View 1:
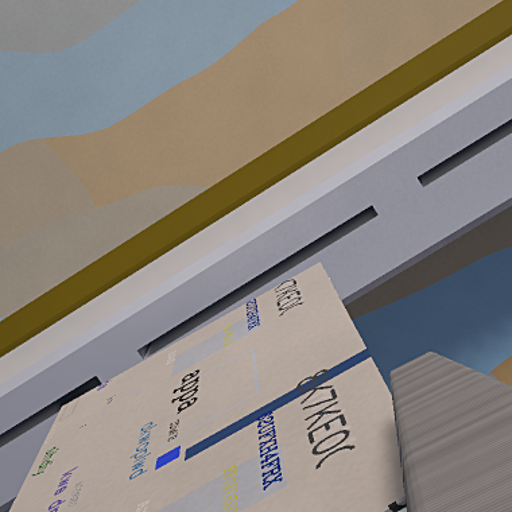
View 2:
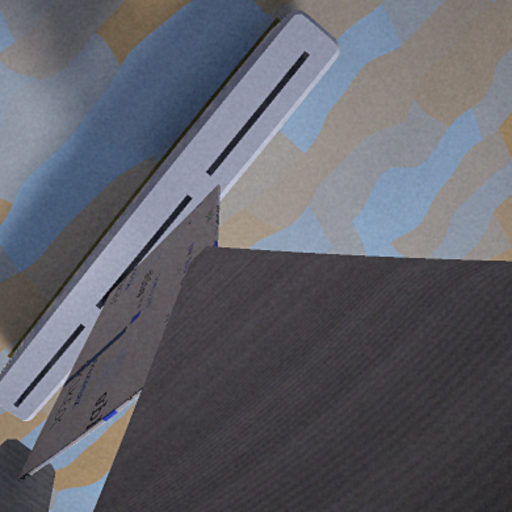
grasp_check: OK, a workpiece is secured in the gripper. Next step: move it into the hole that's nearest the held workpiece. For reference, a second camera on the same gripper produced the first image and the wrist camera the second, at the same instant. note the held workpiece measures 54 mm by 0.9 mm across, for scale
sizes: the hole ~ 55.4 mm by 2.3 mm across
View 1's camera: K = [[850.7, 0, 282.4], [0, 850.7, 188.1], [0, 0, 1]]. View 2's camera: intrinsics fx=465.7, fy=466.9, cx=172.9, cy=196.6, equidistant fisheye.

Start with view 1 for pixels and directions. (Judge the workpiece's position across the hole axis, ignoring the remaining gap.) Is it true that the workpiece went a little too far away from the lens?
Yes
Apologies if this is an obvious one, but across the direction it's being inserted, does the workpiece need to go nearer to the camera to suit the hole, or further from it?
nearer
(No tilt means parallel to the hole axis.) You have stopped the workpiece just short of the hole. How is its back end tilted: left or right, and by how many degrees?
Right, 4°
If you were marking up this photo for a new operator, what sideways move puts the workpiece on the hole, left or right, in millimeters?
Right, 8.5 mm
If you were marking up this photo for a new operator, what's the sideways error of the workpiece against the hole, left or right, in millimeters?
Left, 8.5 mm
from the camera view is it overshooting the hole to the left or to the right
to the left
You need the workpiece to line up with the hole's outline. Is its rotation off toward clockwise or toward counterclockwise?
It's off toward clockwise.
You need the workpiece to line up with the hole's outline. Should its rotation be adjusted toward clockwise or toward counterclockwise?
It should be adjusted toward counterclockwise.
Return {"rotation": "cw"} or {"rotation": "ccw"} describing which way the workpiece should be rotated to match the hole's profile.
{"rotation": "ccw"}
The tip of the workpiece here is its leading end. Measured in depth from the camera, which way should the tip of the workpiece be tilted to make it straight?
Toward the camera
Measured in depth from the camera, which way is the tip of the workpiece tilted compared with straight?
Away from the camera
